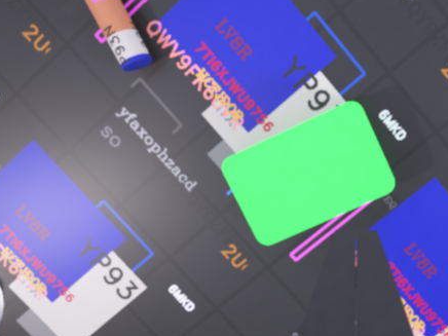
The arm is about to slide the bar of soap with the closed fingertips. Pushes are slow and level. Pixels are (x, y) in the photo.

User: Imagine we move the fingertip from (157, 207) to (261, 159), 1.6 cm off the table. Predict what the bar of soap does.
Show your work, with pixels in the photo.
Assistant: In the photo, it goes mostly right.
The center of mass is at (310, 171).
The push's line passes above the center of mass.
Pushing right, above the center of mass, turns it clockwise.
Answer: It slides, and turns clockwise by about 15° (seen from above).
